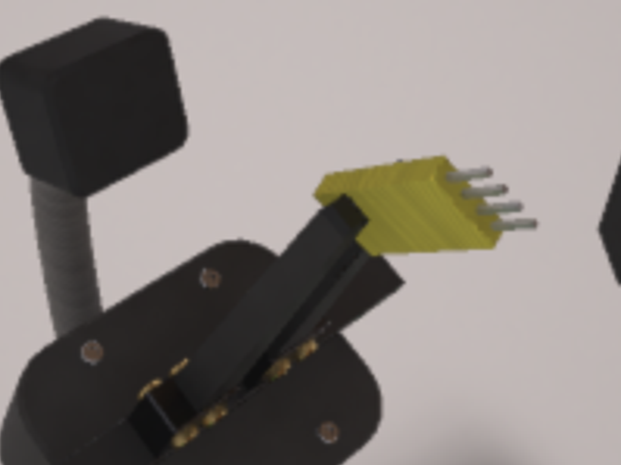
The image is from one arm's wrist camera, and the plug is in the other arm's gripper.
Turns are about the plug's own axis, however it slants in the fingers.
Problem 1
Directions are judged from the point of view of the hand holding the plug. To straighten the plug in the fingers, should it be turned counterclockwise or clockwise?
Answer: counterclockwise
